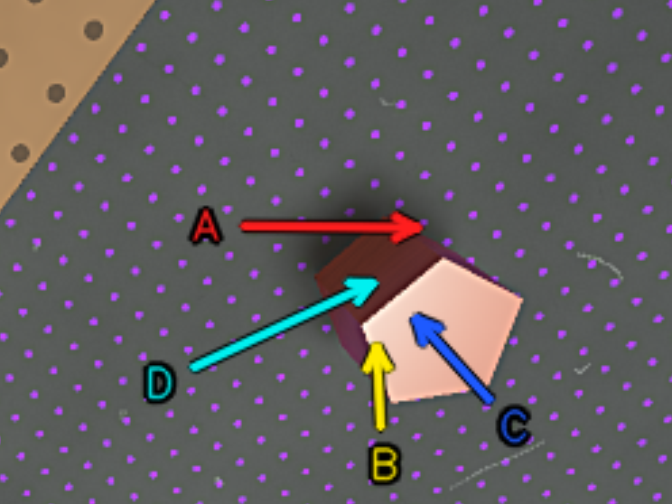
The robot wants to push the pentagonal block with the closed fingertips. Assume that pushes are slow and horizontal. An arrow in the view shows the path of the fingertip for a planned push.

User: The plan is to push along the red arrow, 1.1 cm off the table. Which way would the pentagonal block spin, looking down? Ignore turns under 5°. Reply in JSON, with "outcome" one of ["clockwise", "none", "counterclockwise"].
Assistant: {"outcome": "clockwise"}
